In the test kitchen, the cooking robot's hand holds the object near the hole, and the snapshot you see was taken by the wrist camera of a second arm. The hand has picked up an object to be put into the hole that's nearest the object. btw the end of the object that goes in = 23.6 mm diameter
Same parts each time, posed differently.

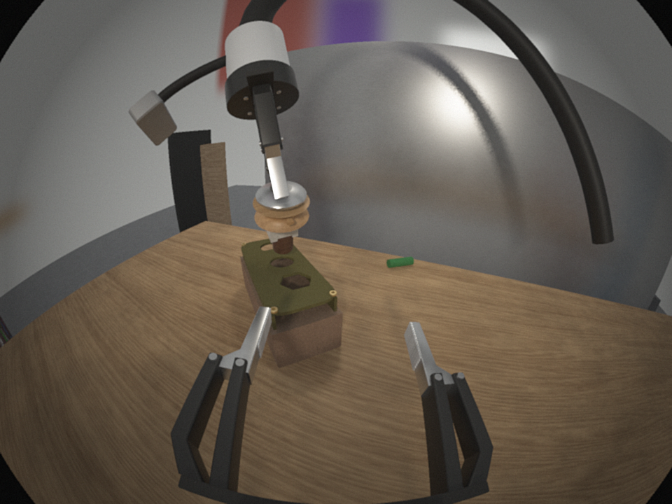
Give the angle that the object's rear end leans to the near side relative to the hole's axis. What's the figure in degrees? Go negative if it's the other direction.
19.2
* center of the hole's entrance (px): (282, 261)
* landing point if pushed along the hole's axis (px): (283, 258)

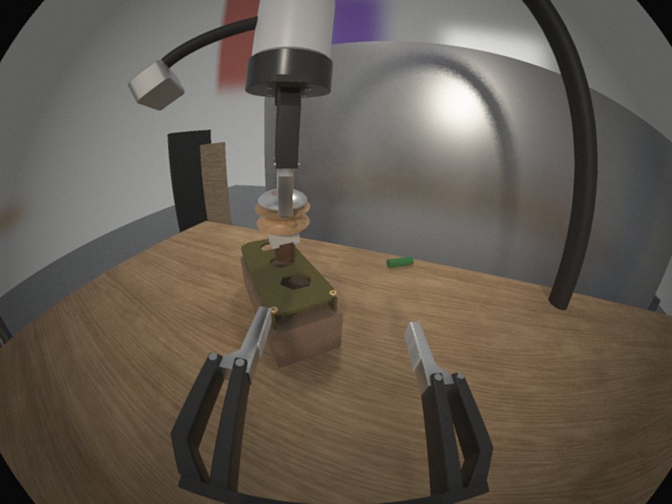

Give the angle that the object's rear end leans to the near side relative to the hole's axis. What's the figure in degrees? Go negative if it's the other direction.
10.3
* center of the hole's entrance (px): (282, 261)
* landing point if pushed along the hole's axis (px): (285, 258)

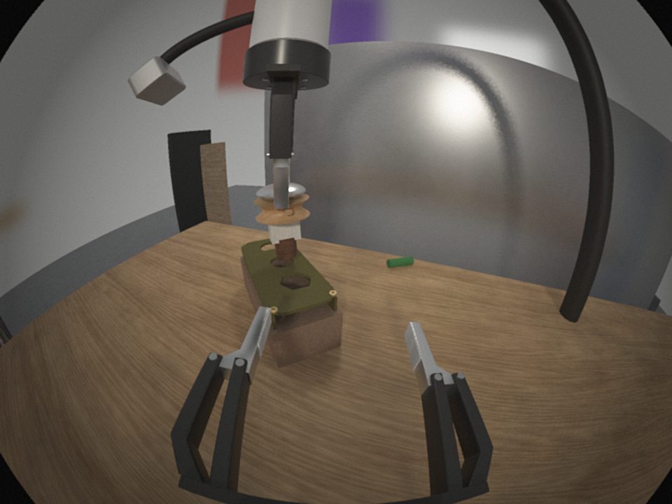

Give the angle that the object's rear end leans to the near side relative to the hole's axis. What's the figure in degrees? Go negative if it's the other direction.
0.0
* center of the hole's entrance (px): (282, 261)
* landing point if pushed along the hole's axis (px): (287, 263)

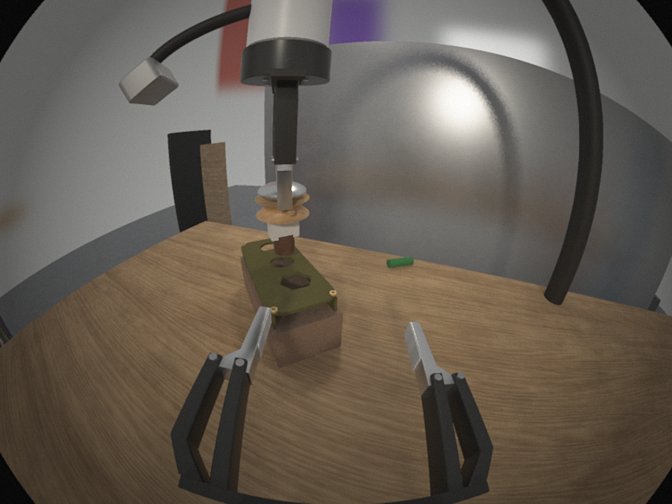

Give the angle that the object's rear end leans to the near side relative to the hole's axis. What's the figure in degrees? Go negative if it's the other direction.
5.4
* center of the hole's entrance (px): (282, 261)
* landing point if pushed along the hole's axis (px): (285, 259)

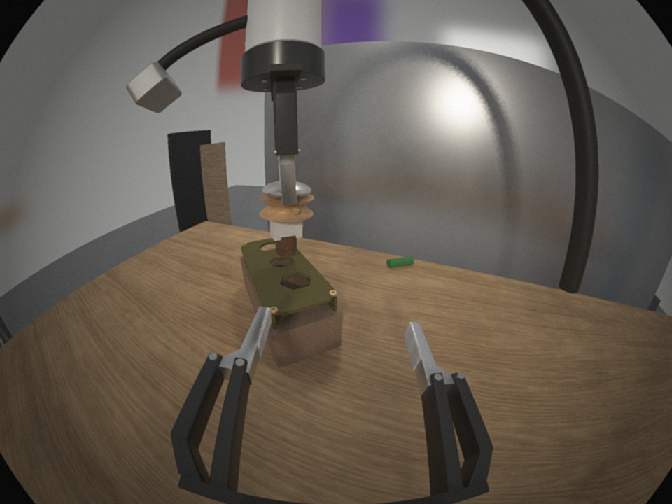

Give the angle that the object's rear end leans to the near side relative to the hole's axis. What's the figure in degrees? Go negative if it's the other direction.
1.6
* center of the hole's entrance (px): (282, 261)
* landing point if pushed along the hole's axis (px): (287, 261)
